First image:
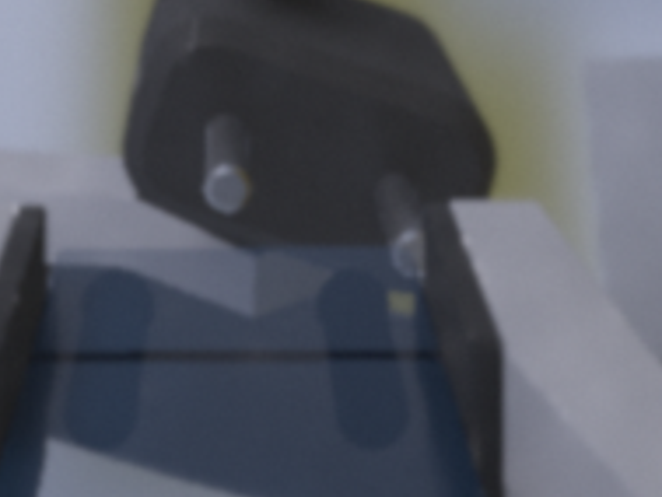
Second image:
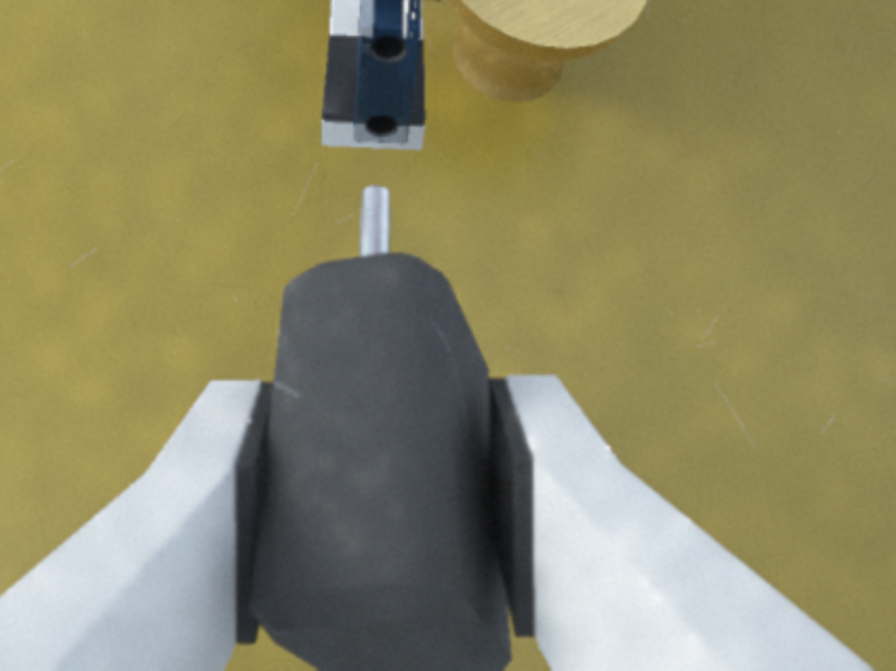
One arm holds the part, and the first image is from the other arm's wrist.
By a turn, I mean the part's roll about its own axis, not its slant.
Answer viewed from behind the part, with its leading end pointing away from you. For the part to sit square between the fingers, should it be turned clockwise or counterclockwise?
Clockwise

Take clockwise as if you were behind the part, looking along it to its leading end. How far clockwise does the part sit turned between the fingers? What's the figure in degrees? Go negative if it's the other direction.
-16.1

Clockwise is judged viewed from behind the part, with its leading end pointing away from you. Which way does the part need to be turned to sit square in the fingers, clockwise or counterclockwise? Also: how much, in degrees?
Clockwise, 16.1°

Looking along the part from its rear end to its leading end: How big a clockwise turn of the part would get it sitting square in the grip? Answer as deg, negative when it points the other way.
16.1
